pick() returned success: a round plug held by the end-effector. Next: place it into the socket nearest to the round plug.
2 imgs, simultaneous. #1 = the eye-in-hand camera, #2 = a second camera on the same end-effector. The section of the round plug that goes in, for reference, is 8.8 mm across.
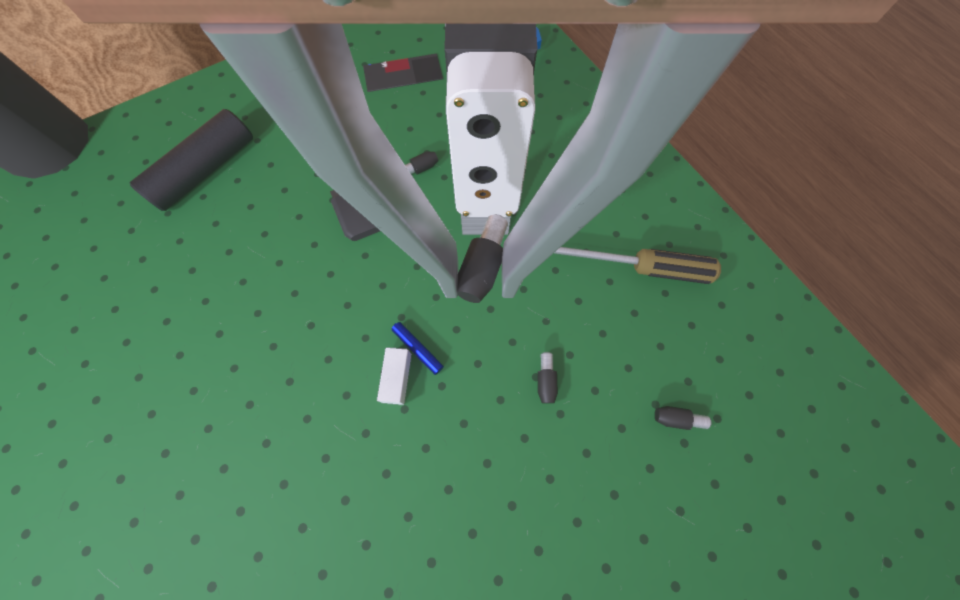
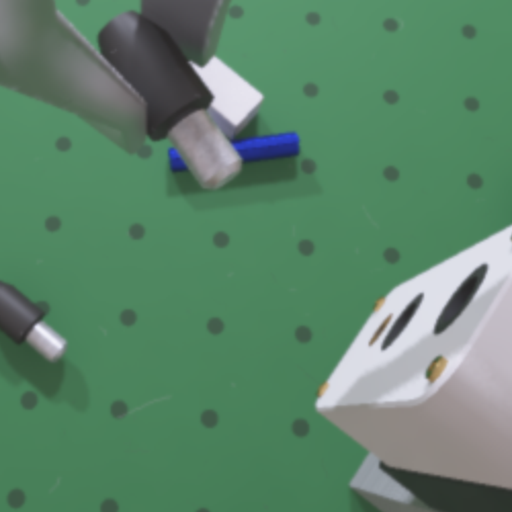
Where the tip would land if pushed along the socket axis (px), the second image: (435, 330)
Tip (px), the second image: (226, 179)
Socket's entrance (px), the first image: (483, 126)

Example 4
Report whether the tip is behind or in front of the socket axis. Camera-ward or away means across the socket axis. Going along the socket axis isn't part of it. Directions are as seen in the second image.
Behind

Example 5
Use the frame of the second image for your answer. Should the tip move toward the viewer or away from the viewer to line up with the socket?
Toward
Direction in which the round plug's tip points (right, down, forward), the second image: [0.55, 0.79, -0.26]
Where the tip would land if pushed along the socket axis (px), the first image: (497, 132)
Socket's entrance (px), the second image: (460, 299)
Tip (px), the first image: (498, 218)
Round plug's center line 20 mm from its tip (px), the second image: (164, 93)

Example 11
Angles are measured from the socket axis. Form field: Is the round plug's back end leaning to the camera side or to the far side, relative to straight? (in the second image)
The back end leans 5° to the far side.

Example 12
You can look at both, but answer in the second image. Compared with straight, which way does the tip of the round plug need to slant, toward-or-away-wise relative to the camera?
Away from the camera
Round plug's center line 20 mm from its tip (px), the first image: (482, 260)

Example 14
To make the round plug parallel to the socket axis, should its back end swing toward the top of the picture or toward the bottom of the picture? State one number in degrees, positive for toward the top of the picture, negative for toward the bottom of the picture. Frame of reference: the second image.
-18

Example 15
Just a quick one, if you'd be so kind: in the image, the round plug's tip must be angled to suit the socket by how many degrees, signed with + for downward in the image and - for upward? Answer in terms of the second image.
-18°
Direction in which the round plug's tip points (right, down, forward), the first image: [0.33, -0.89, 0.33]
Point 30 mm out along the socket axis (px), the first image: (483, 185)
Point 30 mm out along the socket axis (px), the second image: (311, 193)

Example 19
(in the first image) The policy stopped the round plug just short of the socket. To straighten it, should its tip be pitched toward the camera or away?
Its tip should be pitched toward the camera.

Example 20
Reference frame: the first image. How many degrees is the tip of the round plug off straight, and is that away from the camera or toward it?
2°, away from the camera
